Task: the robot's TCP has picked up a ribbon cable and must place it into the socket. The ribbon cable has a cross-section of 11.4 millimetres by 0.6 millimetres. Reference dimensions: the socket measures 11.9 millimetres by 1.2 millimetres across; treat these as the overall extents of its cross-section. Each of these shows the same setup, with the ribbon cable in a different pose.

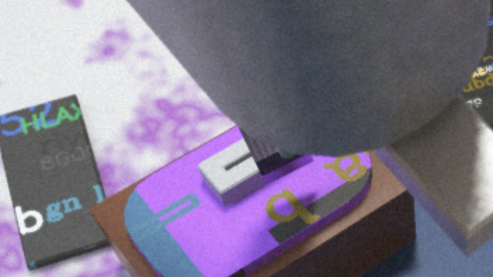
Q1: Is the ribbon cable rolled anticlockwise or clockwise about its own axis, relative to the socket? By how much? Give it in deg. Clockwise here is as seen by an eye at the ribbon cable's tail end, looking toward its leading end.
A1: 9.6° clockwise
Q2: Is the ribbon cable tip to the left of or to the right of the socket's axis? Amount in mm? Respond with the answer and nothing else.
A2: 7.4 mm right
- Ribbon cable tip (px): (289, 172)
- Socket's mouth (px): (248, 154)
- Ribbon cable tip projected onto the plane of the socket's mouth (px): (290, 177)

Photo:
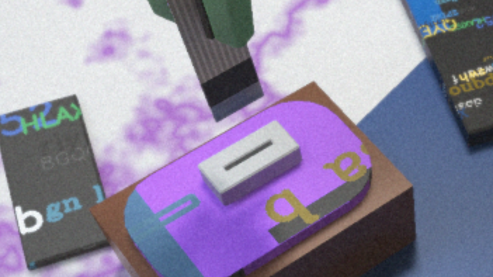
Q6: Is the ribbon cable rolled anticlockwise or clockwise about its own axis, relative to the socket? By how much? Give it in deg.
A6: 0.0°
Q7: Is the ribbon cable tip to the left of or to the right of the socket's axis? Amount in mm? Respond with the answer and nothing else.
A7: 1.0 mm right
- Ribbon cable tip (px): (239, 108)
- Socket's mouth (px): (248, 154)
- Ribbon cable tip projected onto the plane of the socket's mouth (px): (254, 158)
